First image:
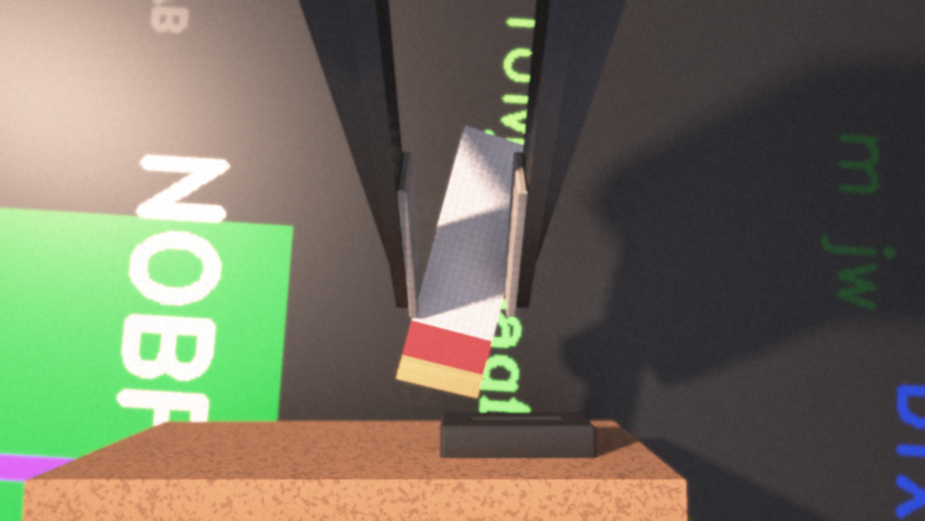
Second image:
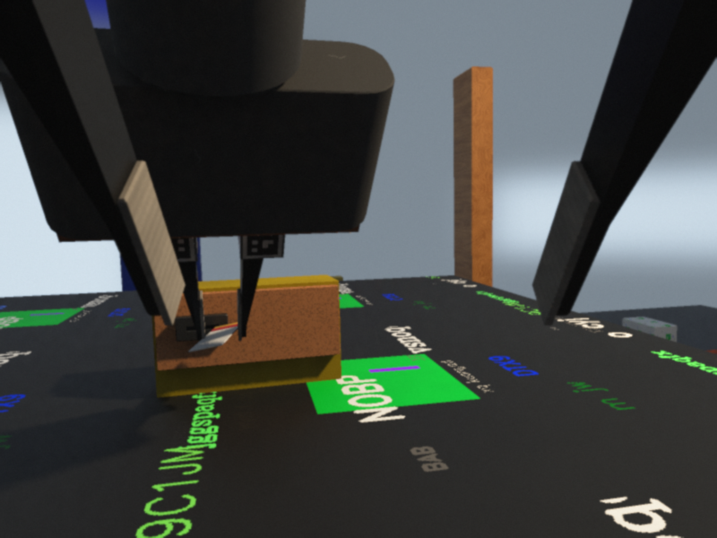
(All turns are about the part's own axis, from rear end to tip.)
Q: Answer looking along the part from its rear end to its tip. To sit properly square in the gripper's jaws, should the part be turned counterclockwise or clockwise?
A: clockwise
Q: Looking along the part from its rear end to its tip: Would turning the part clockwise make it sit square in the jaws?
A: yes
